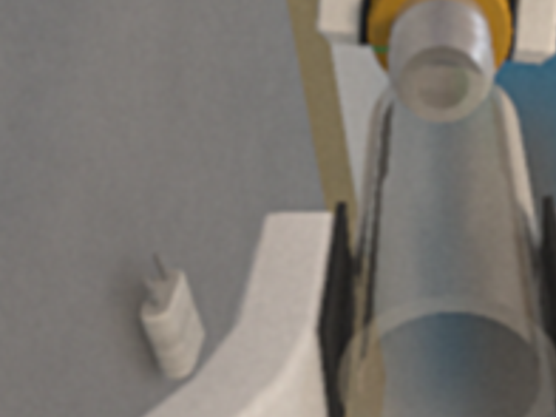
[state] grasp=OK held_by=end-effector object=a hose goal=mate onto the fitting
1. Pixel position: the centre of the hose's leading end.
x=443, y=133
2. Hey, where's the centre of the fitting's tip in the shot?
x=441, y=85
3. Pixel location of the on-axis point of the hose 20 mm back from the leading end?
x=445, y=219
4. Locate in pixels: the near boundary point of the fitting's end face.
x=440, y=45
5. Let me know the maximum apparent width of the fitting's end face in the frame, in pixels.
85
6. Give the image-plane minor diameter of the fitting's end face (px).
76
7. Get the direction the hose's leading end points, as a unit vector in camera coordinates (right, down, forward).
[-0.04, -0.49, 0.87]
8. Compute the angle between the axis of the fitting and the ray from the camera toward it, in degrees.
26
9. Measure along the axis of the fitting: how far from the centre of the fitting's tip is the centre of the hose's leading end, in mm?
14.2 mm
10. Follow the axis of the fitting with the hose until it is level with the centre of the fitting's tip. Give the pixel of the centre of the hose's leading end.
x=441, y=85
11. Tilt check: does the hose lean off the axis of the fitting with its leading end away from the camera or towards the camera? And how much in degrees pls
0 deg
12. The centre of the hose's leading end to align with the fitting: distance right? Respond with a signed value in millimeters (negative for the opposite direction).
0.0
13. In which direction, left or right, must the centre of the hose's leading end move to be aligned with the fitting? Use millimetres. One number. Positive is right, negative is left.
0.0
